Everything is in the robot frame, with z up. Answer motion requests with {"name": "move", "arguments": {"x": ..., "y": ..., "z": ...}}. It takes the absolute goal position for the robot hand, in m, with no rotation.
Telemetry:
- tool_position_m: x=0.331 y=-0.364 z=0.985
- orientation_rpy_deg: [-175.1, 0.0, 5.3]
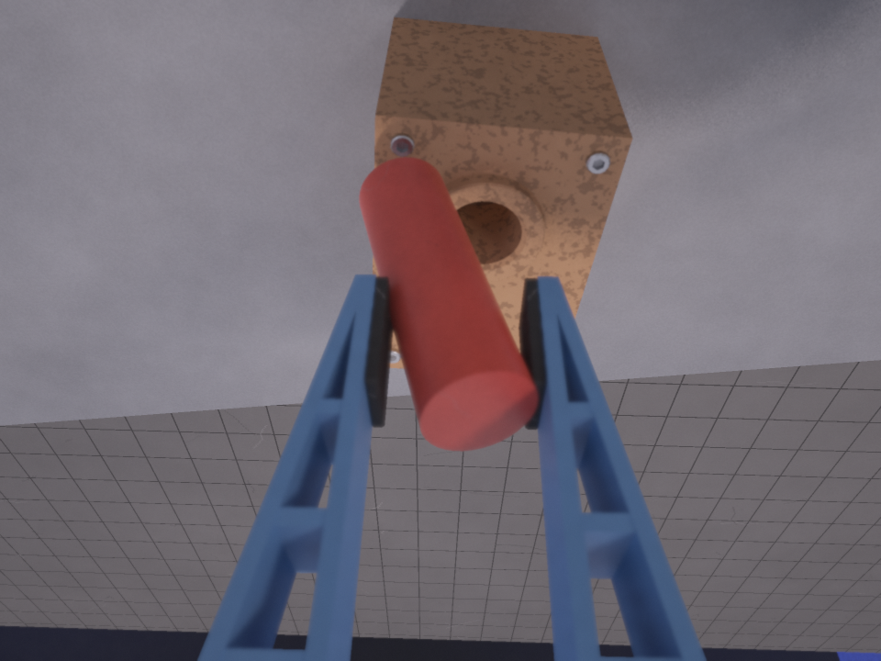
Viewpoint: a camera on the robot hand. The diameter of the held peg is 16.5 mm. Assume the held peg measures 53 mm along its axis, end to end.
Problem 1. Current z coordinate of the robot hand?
0.985 m
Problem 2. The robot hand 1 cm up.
{"name": "move", "arguments": {"x": 0.331, "y": -0.364, "z": 0.995}}
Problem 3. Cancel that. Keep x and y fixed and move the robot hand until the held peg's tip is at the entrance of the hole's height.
{"name": "move", "arguments": {"x": 0.331, "y": -0.364, "z": 0.978}}
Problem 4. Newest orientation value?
[-175.1, 0.0, 5.3]
